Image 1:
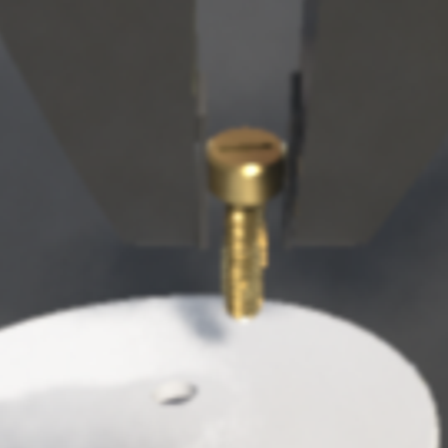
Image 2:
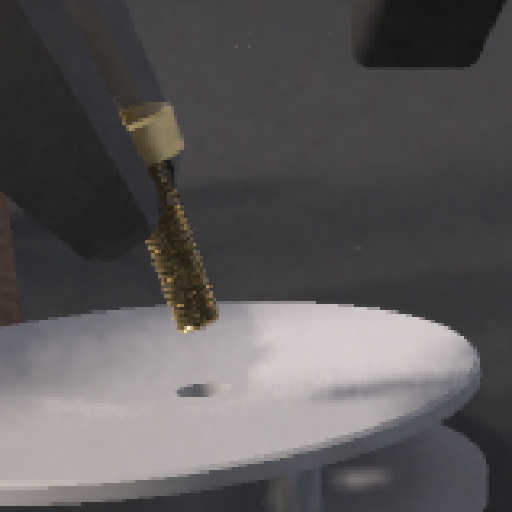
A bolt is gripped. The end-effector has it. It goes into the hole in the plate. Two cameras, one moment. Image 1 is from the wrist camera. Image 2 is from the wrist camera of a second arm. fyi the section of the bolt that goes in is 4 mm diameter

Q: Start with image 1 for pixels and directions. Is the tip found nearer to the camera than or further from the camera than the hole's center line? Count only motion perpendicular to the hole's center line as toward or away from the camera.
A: Further
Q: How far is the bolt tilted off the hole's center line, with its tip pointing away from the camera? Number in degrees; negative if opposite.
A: 12
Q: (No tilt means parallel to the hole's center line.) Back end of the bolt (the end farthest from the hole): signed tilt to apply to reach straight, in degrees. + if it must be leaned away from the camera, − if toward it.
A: 12°
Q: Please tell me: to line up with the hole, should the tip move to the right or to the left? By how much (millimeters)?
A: 8 mm left
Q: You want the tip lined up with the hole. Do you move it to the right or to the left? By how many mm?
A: 8 mm left
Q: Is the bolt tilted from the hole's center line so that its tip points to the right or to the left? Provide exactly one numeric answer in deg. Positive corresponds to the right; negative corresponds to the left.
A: -7
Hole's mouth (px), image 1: [174, 393]
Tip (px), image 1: [242, 309]
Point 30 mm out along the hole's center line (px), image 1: [127, 118]
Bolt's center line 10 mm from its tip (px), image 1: [244, 228]
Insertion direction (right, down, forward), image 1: [0.13, 0.83, 0.55]
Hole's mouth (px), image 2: [203, 390]
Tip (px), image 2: [198, 323]
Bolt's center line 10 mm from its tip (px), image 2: [161, 216]
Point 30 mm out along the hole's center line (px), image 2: [169, 60]
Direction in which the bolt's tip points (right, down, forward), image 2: [0.34, 0.91, 0.26]
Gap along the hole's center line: 8 mm
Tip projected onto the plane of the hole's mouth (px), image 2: [207, 413]
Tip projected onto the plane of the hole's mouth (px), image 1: [252, 377]
